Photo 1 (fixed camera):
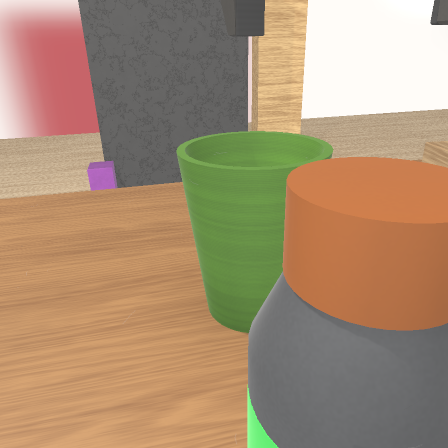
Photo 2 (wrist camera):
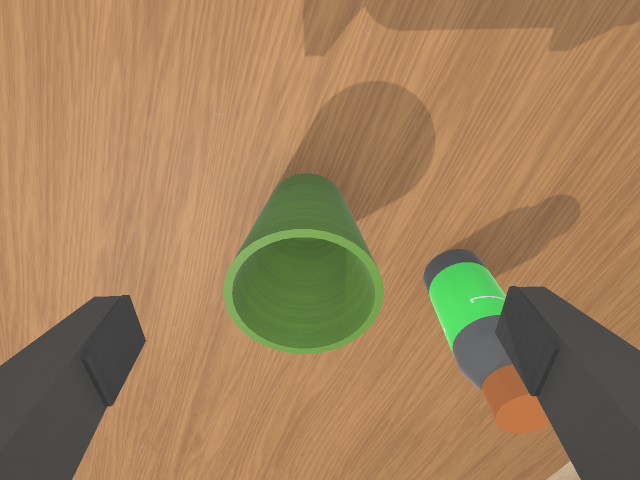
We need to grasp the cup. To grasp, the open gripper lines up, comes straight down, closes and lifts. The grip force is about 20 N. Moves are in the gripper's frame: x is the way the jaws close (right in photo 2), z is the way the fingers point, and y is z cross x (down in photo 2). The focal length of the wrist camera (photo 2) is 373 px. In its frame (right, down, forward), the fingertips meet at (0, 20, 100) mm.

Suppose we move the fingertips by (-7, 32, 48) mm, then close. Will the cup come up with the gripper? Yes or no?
Yes
